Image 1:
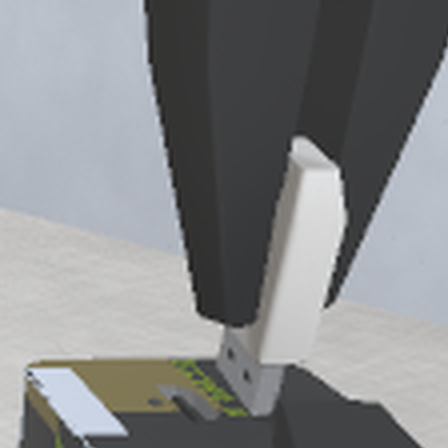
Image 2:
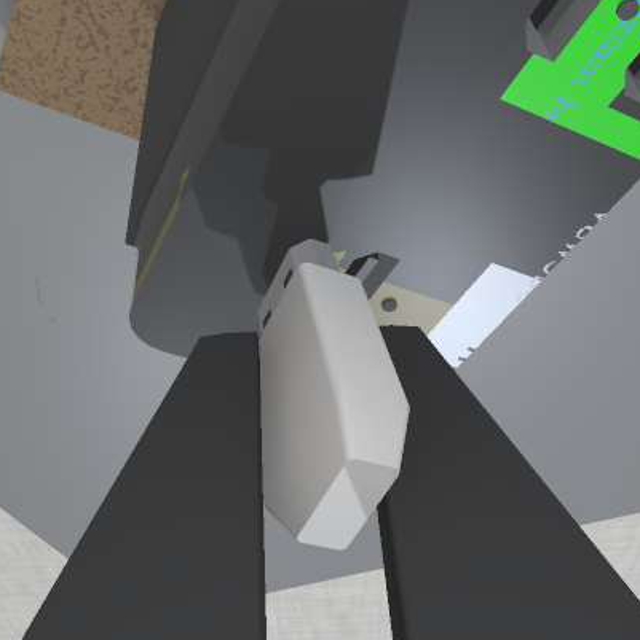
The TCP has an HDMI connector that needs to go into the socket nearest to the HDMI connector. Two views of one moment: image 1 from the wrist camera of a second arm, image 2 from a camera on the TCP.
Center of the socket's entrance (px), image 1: (190, 402)
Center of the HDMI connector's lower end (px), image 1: (247, 390)
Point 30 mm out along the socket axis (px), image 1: (217, 197)
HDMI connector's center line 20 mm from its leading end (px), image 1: (277, 266)
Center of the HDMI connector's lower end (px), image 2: (289, 284)
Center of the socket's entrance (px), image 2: (352, 292)
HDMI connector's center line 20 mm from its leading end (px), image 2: (316, 387)
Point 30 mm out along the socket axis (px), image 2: (379, 493)
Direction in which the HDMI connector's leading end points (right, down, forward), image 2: [-0.11, -0.59, 0.80]
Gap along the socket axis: 2 mm
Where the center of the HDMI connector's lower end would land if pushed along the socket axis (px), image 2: (288, 275)
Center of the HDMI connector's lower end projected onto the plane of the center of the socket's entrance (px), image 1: (245, 400)

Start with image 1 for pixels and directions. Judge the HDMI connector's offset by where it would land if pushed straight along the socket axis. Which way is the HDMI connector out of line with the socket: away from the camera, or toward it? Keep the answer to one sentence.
It is out of line away from the camera.

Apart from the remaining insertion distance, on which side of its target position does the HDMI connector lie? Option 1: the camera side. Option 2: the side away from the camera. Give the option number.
2

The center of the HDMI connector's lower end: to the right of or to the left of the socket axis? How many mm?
Right, 8 mm

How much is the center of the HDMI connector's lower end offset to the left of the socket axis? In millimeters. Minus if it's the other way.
-8

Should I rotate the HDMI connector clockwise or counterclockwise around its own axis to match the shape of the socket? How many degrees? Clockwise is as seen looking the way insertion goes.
0 degrees

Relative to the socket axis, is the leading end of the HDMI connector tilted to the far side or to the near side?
Far side

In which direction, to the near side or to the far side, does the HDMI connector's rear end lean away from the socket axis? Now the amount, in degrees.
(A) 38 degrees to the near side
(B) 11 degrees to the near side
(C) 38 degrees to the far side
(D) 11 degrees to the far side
B

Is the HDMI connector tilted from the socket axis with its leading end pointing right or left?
Left

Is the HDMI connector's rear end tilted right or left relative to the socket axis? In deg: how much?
Right, 4 degrees

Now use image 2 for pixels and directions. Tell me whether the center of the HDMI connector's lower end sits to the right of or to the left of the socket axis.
Left

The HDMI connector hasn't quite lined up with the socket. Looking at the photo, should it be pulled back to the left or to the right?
It should be pulled back to the right.
